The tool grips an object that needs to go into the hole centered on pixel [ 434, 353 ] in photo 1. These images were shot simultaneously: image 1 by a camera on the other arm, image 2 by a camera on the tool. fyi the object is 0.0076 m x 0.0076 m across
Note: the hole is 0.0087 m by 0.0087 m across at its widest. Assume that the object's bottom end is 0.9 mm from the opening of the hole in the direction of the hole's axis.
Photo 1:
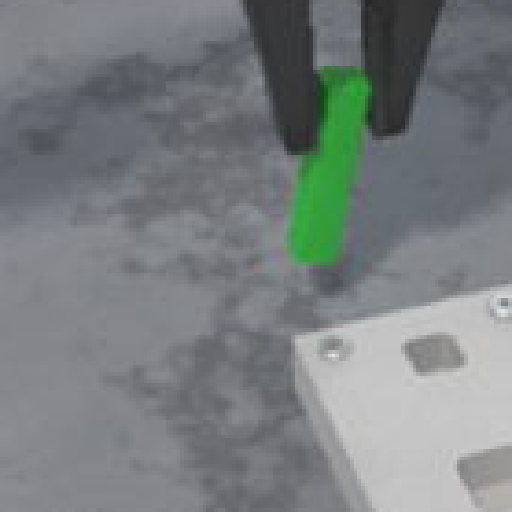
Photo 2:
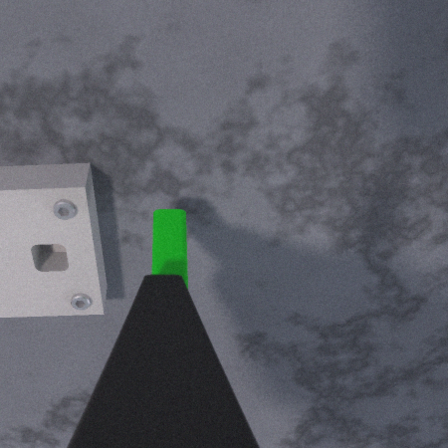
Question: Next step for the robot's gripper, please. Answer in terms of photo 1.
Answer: Swing the object's rear end 11 deg left and 3 deg closer to the camera, pivoting on its leading end. Turn it 3 deg counterclockwise, as seen from its rear end. Move the object 20.0 mm right and 25.1 mm closer to the camera. Then push it straight in.
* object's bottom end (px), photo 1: (311, 249)
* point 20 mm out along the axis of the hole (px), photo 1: (435, 257)
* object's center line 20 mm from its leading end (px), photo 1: (329, 154)
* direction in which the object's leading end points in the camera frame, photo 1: [-0.12, 0.84, 0.52]
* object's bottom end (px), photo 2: (169, 220)
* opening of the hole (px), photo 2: (50, 258)
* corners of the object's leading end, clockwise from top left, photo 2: (153, 209), (186, 209), (185, 231), (153, 231)
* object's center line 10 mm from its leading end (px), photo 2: (169, 252)
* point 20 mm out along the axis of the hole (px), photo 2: (35, 314)
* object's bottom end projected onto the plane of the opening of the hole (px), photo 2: (169, 218)
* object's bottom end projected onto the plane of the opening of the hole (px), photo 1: (311, 253)
